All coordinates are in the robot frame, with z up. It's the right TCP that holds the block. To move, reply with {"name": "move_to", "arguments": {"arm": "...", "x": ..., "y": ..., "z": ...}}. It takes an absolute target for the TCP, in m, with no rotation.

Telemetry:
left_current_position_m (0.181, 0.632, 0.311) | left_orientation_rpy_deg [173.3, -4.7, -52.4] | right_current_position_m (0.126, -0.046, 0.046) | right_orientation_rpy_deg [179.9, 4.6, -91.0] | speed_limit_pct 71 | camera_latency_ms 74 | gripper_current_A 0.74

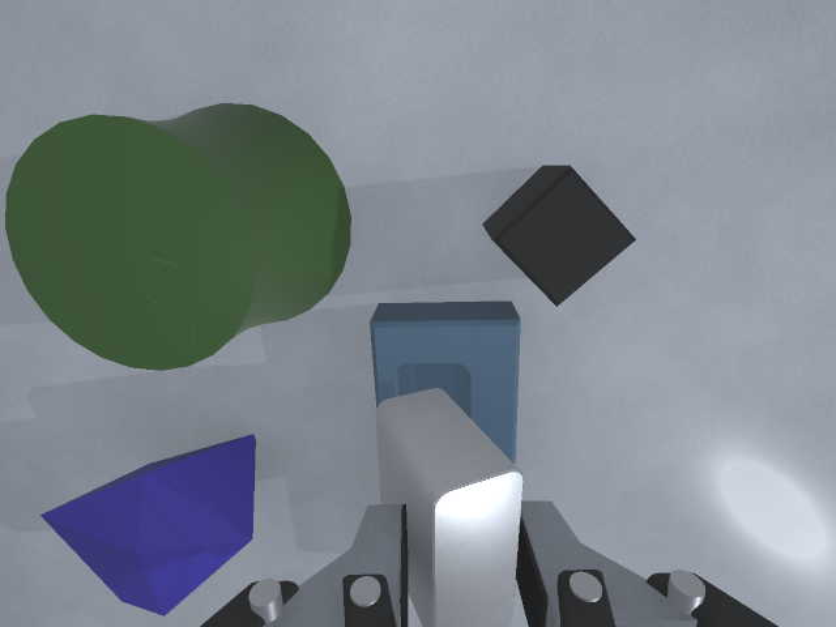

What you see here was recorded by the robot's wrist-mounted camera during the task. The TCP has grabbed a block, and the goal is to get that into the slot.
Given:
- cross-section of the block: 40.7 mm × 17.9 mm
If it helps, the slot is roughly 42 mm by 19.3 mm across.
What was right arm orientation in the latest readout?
[179.9, 4.6, -91.0]

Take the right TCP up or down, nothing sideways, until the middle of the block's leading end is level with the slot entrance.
{"name": "move_to", "arguments": {"arm": "right", "x": 0.126, "y": -0.046, "z": 0.037}}
